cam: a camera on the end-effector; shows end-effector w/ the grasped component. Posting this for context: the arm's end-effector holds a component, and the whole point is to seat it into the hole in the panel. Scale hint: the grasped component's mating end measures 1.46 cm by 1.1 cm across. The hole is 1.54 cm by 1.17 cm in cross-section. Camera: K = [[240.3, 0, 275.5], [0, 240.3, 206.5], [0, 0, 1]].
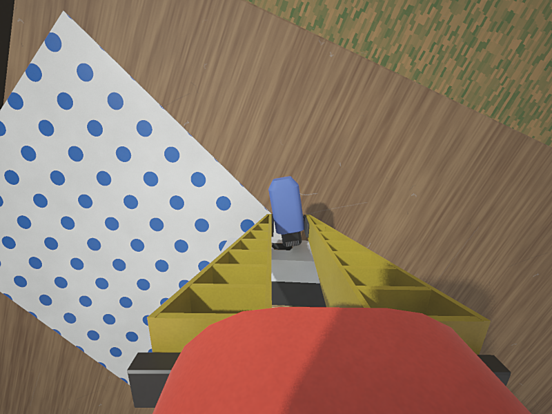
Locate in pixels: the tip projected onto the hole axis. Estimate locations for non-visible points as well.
(282,243)
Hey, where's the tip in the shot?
(292,243)
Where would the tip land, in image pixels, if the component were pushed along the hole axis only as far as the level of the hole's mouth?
(292,246)
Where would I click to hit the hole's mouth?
(282,246)
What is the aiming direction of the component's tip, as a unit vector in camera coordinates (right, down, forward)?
[0.16, 0.95, 0.28]
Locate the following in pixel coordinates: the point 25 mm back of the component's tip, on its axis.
(287,212)
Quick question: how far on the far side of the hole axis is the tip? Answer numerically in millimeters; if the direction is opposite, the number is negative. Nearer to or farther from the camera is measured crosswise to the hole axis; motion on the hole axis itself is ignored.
+1.6
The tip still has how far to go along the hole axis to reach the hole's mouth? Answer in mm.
2.6 mm
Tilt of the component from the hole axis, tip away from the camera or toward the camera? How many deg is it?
2° away
